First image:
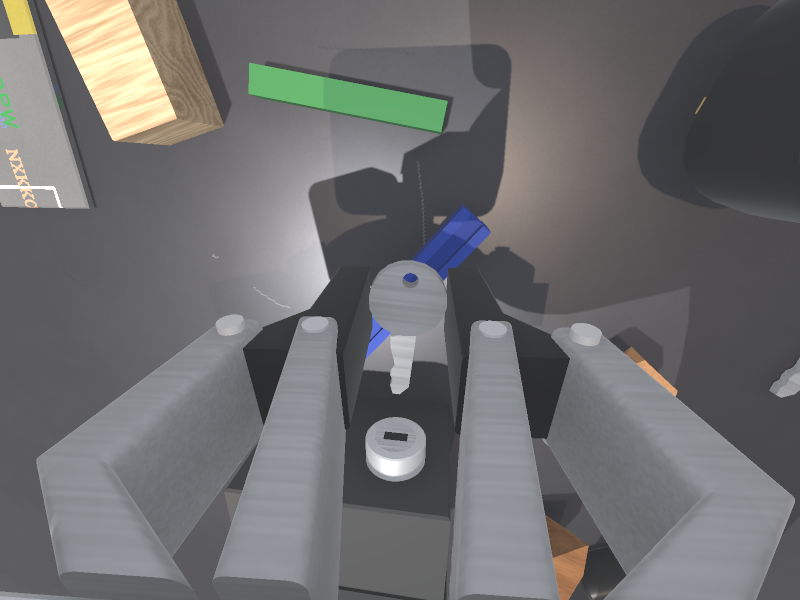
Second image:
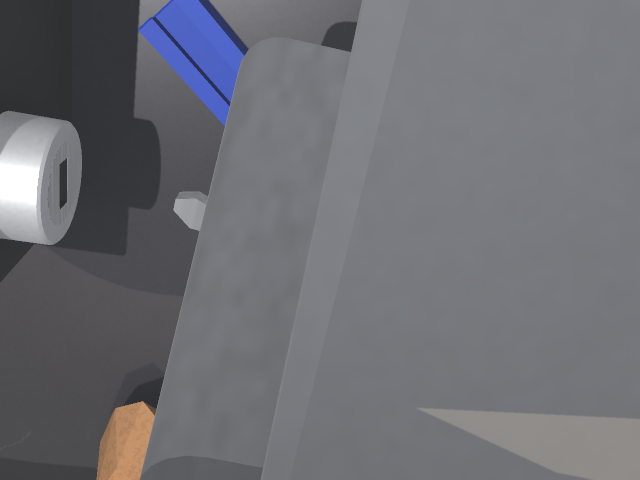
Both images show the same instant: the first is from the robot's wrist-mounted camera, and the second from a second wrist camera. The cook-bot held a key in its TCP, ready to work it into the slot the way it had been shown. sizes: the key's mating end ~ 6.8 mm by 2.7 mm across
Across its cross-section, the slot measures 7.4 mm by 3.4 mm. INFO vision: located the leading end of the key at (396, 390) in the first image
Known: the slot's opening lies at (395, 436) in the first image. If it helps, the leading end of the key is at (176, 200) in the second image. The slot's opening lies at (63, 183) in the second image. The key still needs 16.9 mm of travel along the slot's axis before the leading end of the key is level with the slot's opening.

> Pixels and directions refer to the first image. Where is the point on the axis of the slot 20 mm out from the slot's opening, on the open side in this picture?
(396, 382)

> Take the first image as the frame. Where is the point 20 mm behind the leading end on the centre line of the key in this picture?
(403, 333)

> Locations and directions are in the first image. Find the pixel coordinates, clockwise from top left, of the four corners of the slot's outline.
(385, 431), (408, 433), (406, 441), (383, 439)

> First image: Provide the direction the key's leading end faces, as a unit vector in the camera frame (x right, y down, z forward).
[-0.10, 0.90, 0.43]

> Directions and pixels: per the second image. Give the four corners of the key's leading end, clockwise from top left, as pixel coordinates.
(179, 191), (177, 202), (173, 210), (175, 199)

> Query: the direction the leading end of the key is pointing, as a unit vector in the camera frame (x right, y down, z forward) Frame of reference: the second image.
[-0.95, -0.26, -0.15]

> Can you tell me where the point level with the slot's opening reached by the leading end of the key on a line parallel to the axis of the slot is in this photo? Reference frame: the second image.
(63, 183)

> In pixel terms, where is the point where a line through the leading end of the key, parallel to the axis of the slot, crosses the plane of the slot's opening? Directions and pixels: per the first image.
(395, 436)

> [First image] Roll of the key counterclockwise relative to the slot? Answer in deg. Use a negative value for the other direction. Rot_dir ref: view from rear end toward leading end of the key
4

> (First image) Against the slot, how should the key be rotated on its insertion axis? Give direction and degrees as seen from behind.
Clockwise 4°

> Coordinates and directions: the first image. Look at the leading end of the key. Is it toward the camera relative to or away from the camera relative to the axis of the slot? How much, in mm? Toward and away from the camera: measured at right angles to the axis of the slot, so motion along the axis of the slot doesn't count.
0 mm

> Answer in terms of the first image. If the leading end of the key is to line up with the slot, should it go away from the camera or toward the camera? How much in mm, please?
0 mm

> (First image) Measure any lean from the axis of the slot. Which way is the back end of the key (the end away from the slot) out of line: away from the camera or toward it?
Toward it

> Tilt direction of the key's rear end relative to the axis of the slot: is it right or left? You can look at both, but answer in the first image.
Right

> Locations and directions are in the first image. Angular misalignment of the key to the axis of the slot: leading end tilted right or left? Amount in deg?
Left, 5°
